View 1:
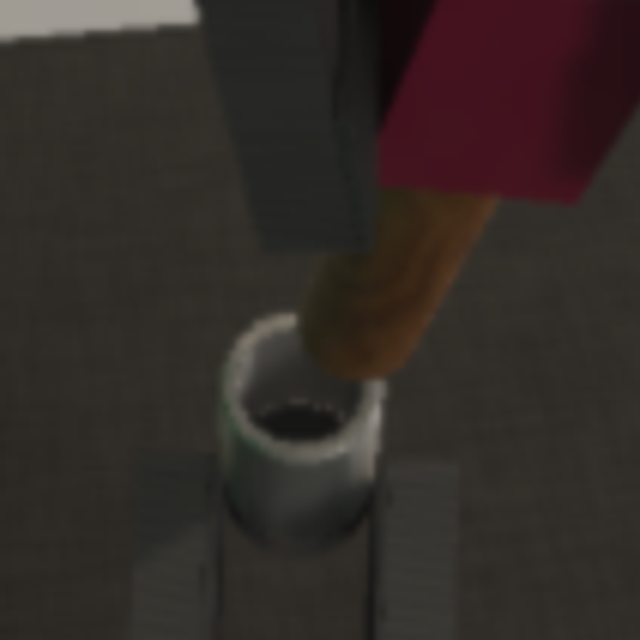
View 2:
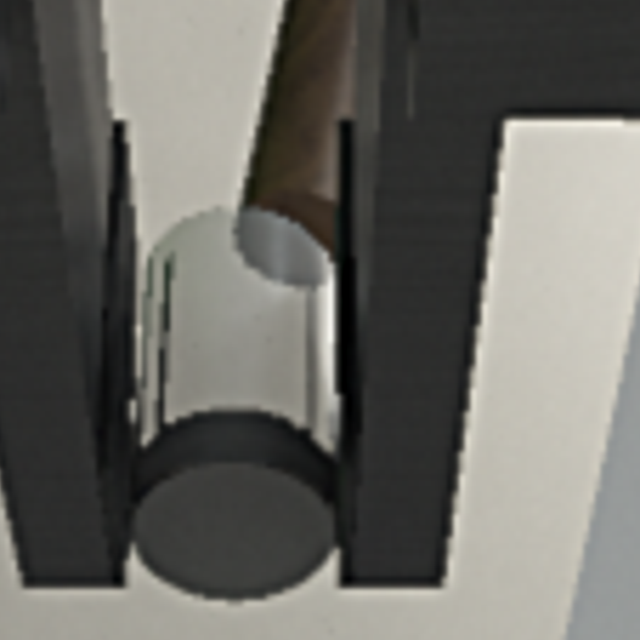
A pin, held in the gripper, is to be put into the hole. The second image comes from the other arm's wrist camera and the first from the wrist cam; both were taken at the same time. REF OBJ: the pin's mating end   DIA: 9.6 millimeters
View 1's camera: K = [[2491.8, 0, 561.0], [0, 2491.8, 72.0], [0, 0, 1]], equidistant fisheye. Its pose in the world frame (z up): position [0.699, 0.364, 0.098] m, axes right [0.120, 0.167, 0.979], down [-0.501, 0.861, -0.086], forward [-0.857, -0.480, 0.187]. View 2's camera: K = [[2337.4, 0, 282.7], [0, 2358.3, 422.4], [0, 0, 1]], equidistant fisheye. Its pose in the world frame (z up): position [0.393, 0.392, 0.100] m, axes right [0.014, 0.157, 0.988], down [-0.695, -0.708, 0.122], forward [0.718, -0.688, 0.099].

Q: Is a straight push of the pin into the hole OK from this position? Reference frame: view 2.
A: No. Tilt the pin's tail end 8 degrees left and 4 degrees farther from the camera, pivoting on its leading end. Move the pin 4 mm left and 2 mm closer to the camera. Then push it straight in.
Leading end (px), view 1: (357, 323)
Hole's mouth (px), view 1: (301, 384)
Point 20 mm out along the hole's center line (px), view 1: (304, 277)
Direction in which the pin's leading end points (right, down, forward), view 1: [-0.24, 0.43, 0.87]
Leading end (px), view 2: (299, 240)
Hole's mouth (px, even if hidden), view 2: (238, 277)
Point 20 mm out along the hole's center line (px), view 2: (242, 104)
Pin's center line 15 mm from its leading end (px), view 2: (324, 105)
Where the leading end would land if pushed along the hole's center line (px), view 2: (299, 304)
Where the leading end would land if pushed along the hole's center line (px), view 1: (354, 358)

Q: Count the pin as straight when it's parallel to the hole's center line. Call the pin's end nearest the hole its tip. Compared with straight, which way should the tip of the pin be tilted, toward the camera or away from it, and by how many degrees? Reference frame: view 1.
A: Toward the camera, 4°

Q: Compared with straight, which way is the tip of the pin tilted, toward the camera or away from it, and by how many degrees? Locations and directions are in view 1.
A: Away from the camera, 4°
